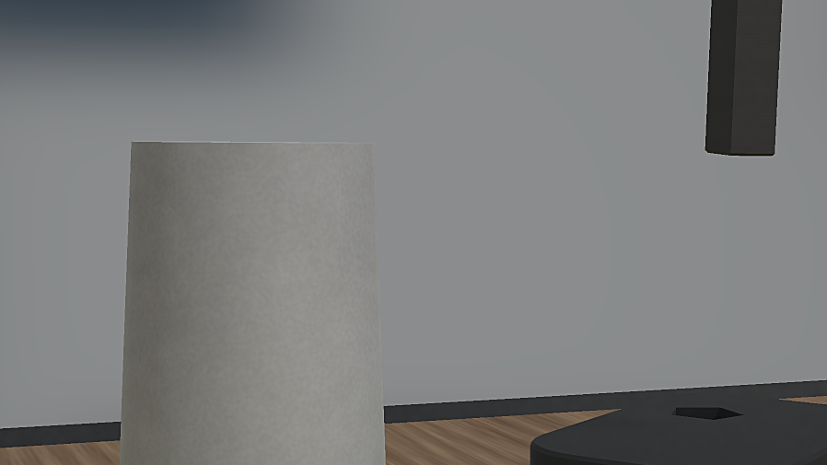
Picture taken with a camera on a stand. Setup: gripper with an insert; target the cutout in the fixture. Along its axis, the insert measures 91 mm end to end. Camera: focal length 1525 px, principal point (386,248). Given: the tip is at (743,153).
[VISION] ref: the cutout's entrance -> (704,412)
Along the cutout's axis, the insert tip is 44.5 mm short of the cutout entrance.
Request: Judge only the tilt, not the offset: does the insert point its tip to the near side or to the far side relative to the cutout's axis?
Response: far side
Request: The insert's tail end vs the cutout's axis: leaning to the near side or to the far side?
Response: near side
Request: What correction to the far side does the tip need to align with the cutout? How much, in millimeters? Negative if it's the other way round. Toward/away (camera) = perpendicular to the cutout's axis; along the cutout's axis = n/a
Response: 12.9
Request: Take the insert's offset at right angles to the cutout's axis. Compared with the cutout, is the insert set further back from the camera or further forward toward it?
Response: Further forward
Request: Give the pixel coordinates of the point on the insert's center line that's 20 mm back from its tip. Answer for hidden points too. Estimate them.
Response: (748,27)
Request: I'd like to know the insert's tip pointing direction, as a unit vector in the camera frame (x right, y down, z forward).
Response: [-0.01, 0.99, 0.13]
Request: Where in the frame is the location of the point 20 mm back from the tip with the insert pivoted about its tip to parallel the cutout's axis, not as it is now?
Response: (746,28)
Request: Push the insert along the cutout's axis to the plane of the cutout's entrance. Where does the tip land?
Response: (736,428)
